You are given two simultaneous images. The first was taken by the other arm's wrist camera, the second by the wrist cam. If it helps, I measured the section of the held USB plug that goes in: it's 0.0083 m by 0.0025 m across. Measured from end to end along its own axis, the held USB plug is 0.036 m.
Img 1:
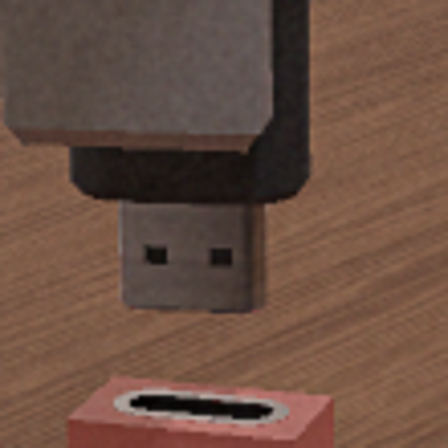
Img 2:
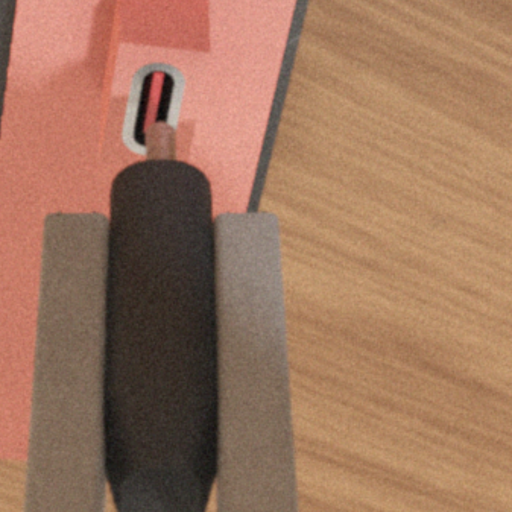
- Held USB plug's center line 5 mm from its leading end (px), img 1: [191, 220]
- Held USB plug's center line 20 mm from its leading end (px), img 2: [161, 336]
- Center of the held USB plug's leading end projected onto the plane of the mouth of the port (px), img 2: [161, 110]
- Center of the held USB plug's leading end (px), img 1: [194, 306]
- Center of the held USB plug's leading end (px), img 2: [161, 158]
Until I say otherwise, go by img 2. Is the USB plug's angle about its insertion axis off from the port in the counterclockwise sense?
Yes.
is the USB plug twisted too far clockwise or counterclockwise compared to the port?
counterclockwise
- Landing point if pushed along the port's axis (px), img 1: [196, 411]
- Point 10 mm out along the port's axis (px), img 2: [153, 188]
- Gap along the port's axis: 6.2 mm
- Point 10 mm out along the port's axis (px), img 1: [196, 238]
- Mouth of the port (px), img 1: [201, 407]
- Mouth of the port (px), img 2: [153, 109]
